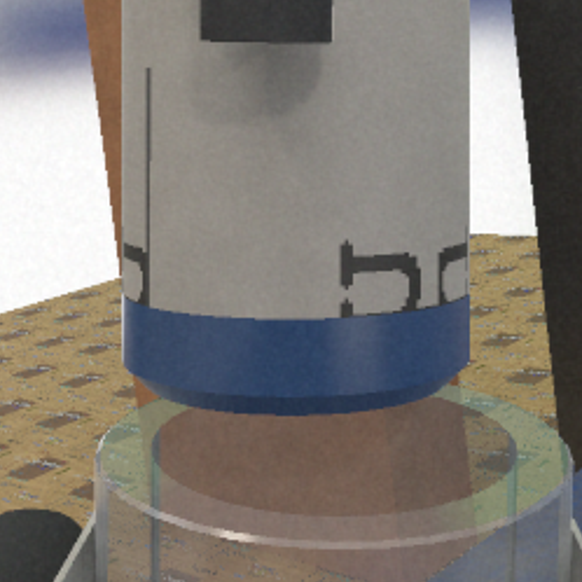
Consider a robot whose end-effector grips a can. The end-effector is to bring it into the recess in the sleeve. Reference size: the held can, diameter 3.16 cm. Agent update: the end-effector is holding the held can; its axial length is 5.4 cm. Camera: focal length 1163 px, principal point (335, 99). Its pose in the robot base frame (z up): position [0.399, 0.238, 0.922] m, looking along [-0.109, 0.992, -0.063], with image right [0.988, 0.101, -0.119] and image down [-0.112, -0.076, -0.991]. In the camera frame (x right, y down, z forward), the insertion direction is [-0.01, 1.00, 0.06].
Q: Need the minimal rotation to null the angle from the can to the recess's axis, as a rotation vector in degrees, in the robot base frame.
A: [4, 1, -1]
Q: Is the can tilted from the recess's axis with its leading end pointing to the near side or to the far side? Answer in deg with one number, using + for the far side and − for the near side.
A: -4
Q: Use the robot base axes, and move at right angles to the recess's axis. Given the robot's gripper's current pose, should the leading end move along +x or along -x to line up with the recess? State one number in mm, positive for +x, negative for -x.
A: 3.4
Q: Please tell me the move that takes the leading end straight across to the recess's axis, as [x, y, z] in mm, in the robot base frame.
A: [3.4, 1.3, -0.5]
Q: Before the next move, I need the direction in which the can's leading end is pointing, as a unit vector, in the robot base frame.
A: [-0.11, -0.08, -0.99]
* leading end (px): (296, 375)
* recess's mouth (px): (334, 440)
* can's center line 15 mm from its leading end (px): (296, 212)
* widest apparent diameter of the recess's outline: 366 px
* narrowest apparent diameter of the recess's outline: 131 px
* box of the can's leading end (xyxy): [145, 345, 446, 415]
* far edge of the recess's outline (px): (332, 384)
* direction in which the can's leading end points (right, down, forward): [0.00, 1.00, -0.01]
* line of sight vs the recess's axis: 70°
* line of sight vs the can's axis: 77°
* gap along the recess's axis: 6.3 mm
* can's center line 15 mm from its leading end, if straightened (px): (298, 213)
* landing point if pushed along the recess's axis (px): (295, 443)
